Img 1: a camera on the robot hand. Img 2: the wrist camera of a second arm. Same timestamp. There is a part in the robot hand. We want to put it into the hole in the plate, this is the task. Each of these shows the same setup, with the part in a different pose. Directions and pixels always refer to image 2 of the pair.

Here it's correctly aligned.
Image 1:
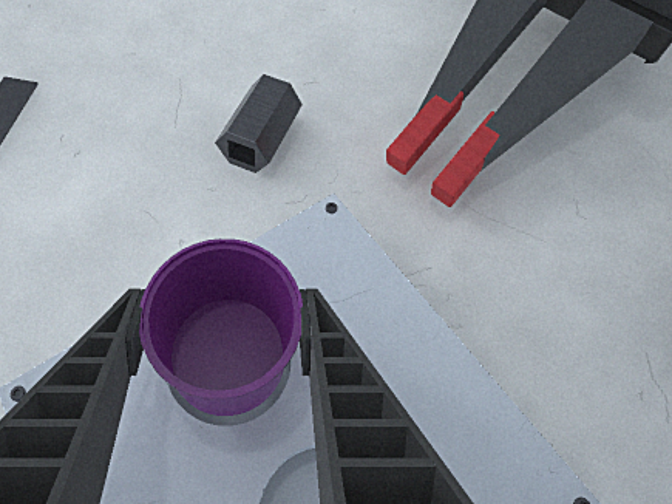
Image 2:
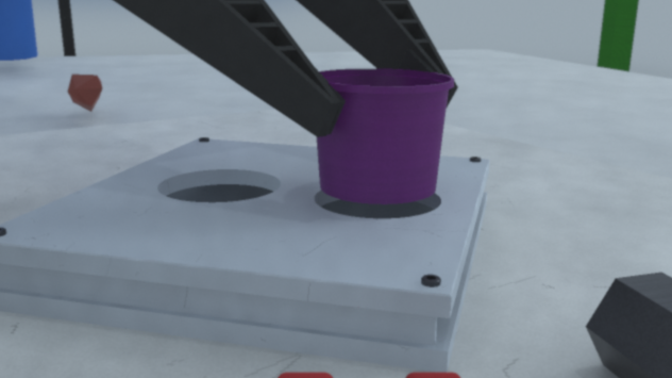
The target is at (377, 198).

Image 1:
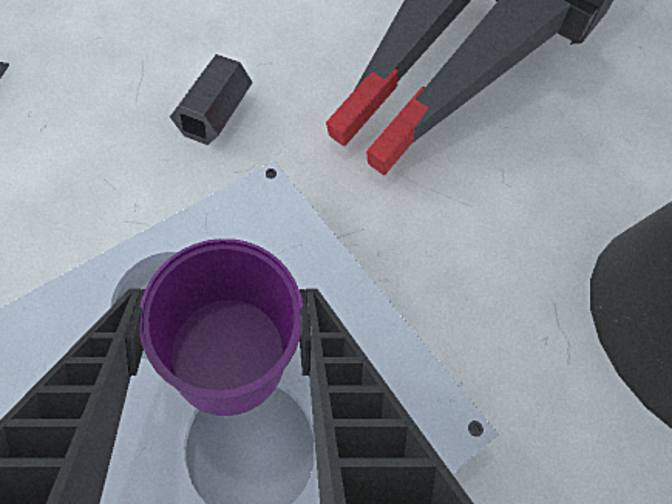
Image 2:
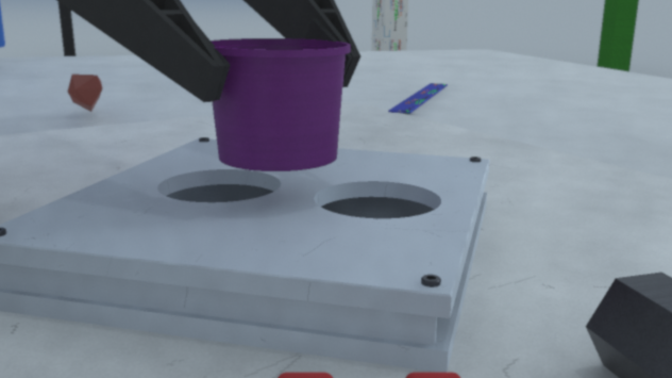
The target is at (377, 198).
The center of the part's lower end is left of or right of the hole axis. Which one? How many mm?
left, 32 mm
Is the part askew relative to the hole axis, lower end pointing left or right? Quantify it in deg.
0°
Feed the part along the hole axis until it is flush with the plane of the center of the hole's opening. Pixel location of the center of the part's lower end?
(279, 196)
